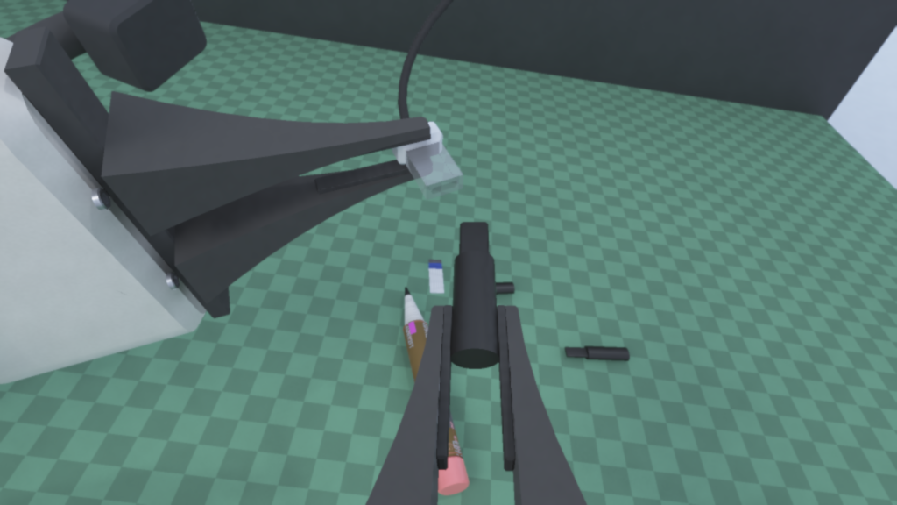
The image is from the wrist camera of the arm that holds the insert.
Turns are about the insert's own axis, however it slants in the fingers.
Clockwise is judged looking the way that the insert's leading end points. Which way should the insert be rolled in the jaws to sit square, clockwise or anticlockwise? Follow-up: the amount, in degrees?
0°
